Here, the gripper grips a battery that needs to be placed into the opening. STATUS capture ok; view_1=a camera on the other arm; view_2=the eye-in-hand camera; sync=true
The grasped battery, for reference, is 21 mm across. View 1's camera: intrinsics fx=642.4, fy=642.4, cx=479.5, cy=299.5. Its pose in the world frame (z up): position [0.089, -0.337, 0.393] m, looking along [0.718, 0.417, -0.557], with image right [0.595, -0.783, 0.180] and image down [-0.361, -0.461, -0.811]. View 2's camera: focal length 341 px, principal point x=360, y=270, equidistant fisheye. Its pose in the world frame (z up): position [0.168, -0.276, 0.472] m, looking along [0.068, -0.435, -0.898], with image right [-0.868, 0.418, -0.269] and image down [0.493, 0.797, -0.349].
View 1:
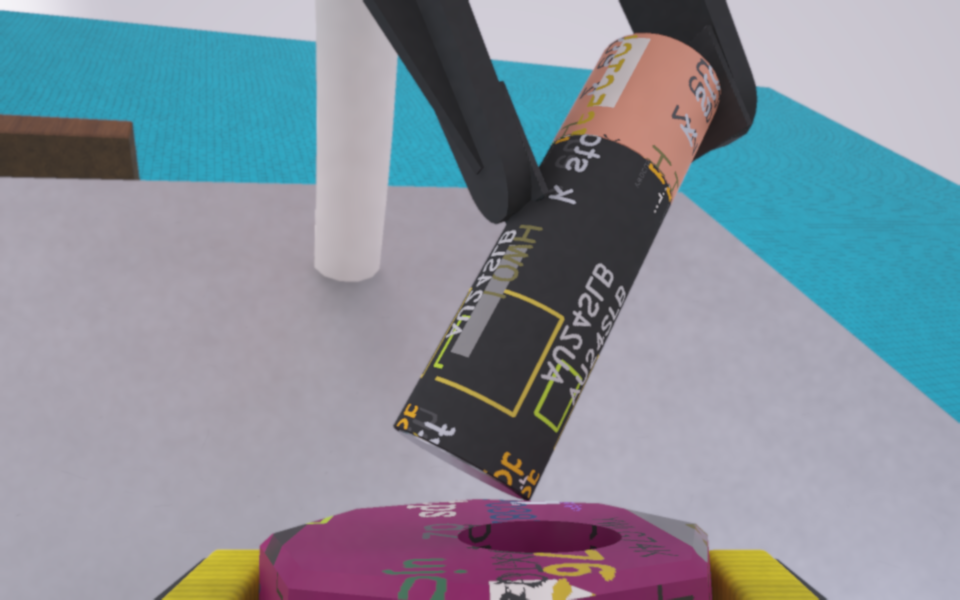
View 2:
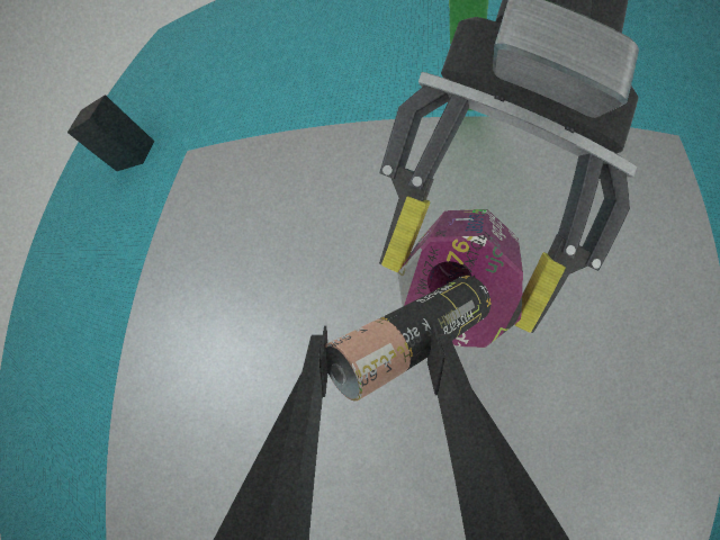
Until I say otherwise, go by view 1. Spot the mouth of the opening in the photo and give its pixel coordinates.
x=538, y=534

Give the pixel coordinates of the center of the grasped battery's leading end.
x=459, y=465

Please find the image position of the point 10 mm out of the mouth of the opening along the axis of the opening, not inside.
x=536, y=459

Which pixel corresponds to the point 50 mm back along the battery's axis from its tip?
x=609, y=176

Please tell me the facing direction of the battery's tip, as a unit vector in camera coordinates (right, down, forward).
[-0.46, 0.84, -0.29]

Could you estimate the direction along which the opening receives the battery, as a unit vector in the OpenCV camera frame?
[0.01, 0.99, -0.16]

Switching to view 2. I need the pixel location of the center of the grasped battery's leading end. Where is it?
x=471, y=298

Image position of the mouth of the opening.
x=450, y=283

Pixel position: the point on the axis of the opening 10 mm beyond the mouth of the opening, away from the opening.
x=447, y=293

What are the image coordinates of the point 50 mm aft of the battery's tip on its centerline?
x=387, y=347

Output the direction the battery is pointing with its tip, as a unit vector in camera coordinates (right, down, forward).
[0.78, -0.29, 0.55]

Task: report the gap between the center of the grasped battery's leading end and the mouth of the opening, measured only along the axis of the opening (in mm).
9.5 mm

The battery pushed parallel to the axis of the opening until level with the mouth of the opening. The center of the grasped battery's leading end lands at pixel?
x=473, y=288

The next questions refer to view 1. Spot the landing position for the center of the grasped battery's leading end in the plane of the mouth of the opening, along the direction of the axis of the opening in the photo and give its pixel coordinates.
x=459, y=539

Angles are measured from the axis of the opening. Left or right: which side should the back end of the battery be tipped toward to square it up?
Left

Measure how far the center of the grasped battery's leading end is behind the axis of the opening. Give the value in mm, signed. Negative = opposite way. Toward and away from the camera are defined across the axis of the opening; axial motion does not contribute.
-2.6

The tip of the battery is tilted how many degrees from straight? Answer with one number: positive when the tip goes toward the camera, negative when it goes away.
+10°

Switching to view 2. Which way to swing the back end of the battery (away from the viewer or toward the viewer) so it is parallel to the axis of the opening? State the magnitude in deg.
Toward, 4°

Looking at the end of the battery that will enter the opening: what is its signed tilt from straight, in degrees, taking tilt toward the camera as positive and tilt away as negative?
4°
